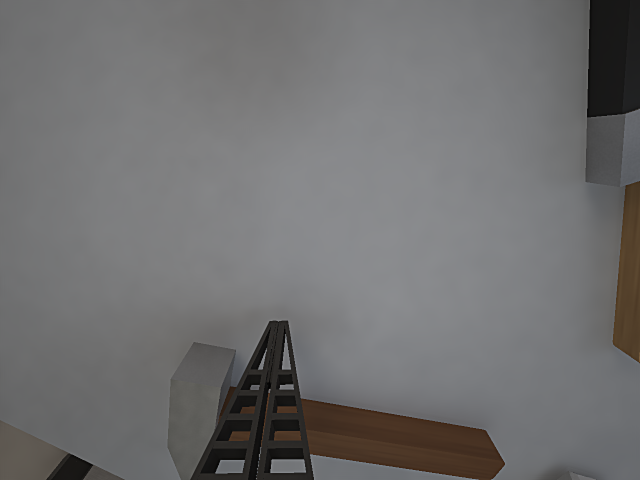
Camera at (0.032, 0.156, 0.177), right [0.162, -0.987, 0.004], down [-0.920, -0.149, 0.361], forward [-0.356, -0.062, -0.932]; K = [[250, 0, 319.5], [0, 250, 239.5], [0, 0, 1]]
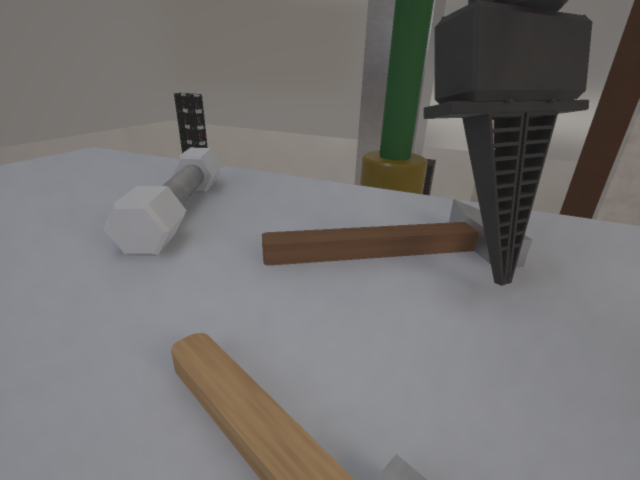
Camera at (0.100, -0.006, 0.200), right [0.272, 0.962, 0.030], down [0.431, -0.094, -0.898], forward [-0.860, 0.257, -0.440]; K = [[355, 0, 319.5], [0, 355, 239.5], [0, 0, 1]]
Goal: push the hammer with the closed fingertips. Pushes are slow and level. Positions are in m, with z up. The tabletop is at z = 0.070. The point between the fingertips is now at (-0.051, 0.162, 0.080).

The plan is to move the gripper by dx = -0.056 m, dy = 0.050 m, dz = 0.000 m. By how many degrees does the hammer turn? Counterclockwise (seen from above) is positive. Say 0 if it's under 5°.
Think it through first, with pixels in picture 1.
The push goes from (279, 324) to (178, 394).
In picture 1, it goes mostly left.
The center of mass is at (220, 413).
The push's line passes above the center of mass.
Pushing left, above the center of mass, turns it counterclockwise.
Answer: 38

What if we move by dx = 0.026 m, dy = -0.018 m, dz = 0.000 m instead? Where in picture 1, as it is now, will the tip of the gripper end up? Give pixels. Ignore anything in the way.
(325, 281)
